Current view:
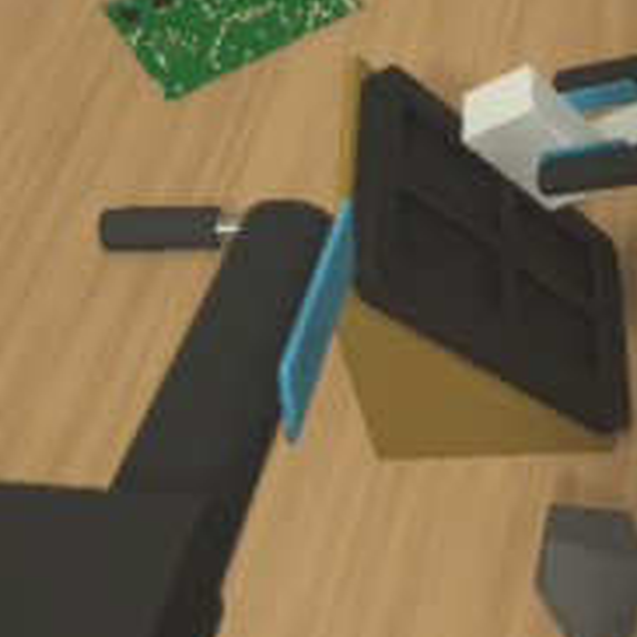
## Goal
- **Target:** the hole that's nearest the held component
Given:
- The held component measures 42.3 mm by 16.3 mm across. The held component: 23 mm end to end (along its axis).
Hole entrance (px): (459, 170)
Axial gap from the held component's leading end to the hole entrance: 15.5 mm
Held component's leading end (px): (505, 155)
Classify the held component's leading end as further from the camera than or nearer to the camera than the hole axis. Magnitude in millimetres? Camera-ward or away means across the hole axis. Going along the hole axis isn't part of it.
Further, 1.3 mm
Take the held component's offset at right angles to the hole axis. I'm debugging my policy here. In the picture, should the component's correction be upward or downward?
Upward
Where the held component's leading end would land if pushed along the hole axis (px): (463, 174)
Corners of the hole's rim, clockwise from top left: (408, 102), (505, 178), (506, 233), (406, 160)
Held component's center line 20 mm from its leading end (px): (563, 130)
